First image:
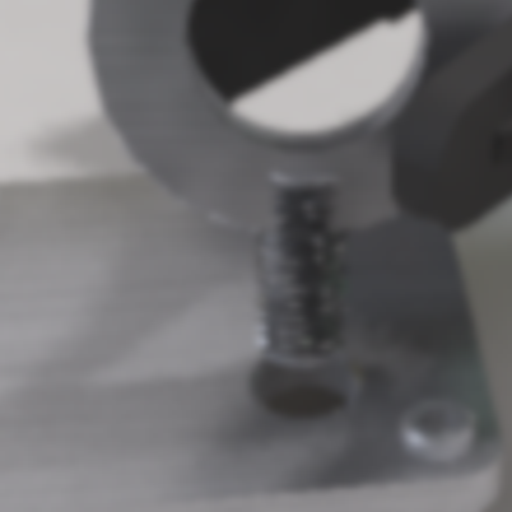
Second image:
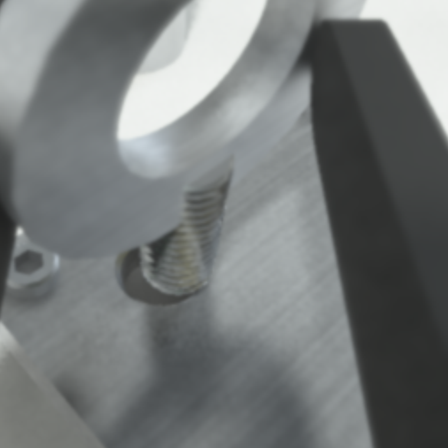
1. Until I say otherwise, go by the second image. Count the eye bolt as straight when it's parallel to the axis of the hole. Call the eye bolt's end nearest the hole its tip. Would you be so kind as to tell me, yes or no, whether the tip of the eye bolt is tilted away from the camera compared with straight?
Yes
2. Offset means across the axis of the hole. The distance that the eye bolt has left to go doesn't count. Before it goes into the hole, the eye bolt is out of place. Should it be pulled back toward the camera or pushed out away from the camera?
Pushed out
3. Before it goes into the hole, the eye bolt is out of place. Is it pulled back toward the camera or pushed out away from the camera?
Pulled back
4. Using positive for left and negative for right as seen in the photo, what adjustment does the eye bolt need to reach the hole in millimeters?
+1.5 mm
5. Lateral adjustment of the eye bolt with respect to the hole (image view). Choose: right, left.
Left
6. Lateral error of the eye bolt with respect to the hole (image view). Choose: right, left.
Right
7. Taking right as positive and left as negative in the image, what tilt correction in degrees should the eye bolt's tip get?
4°
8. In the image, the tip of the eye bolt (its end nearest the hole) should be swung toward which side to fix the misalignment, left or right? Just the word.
right
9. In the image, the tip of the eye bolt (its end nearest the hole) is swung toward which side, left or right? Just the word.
left
